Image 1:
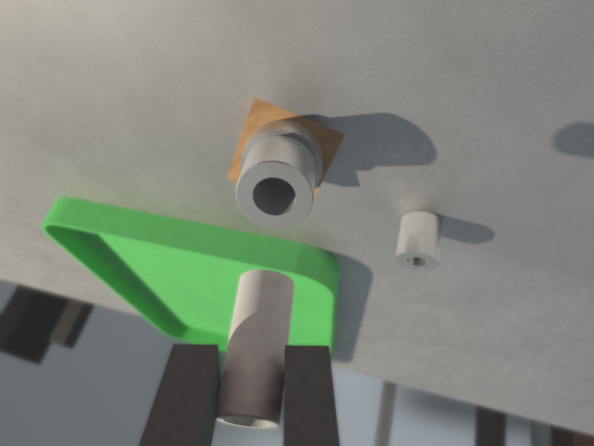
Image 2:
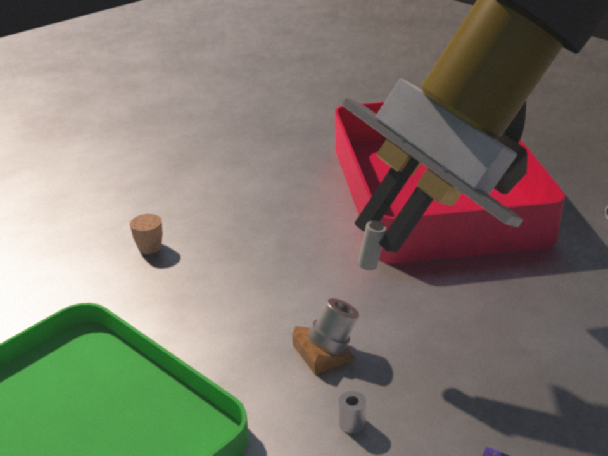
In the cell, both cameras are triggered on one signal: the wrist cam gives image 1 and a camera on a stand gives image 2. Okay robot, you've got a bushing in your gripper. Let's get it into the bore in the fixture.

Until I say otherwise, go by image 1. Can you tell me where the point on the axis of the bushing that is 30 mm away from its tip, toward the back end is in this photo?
[247, 421]
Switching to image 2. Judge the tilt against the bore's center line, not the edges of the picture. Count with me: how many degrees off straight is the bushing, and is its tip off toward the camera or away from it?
20 degrees, away from the camera.
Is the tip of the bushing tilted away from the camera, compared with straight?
Yes
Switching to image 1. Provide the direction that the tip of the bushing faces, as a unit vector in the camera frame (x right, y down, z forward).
[0.09, -0.82, 0.56]
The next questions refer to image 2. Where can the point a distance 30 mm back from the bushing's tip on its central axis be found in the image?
[376, 226]
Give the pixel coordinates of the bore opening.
[343, 307]
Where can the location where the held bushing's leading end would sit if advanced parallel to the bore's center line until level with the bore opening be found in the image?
[344, 310]
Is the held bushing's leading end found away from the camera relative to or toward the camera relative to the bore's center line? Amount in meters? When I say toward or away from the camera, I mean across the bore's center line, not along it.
toward, 0.0033 m
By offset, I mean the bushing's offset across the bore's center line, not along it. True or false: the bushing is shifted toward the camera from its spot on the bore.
True
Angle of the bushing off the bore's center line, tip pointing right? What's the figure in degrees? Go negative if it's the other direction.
11
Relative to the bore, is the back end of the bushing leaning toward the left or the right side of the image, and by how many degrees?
Toward the left side, 11 degrees
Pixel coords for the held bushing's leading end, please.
[367, 264]
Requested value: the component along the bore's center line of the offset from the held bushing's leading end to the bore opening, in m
0.0354 m
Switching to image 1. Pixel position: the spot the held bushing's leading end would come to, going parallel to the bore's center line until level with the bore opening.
[282, 204]
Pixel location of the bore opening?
[274, 196]
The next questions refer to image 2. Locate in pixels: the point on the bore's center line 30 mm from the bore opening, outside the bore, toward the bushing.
[363, 269]
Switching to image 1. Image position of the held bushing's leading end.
[267, 282]
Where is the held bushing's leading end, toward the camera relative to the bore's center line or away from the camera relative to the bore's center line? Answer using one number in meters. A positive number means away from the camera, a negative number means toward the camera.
0.0020
